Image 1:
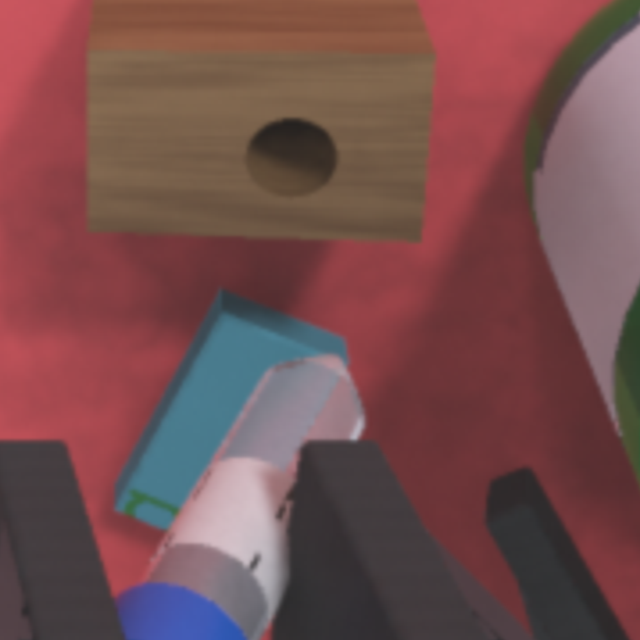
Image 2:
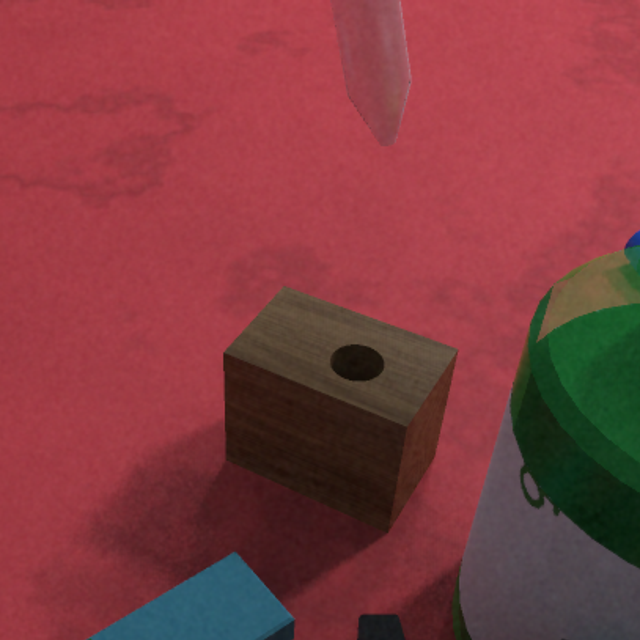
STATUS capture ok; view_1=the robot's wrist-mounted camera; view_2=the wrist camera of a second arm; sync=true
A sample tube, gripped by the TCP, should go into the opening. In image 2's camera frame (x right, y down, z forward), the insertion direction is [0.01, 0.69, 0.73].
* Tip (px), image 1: (331, 366)
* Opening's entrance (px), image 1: (291, 158)
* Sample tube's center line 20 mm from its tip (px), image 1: (272, 475)
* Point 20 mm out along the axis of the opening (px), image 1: (303, 241)
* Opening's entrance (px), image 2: (357, 362)
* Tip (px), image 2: (387, 143)
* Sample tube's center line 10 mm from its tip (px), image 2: (376, 74)
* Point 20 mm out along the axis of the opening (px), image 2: (367, 273)
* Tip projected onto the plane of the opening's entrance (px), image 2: (361, 364)
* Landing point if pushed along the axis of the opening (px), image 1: (299, 158)
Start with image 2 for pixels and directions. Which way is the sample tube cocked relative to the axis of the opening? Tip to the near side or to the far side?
Near side
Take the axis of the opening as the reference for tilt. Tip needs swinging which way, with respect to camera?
Away from the camera.
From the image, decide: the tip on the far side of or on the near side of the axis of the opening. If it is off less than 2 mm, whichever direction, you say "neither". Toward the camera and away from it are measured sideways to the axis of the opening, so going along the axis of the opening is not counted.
neither
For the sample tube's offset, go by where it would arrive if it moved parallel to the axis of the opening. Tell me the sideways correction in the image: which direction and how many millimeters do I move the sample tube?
Left, 1 mm
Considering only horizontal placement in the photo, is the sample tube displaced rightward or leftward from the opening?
It's displaced rightward.
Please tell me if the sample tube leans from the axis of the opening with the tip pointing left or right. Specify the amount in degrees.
Right, 15.4°
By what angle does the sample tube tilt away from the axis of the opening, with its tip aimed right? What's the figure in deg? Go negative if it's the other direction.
+15.4
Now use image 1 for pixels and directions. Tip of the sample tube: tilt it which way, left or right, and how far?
17.0° to the left
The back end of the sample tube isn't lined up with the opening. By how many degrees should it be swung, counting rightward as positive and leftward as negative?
+17.0°
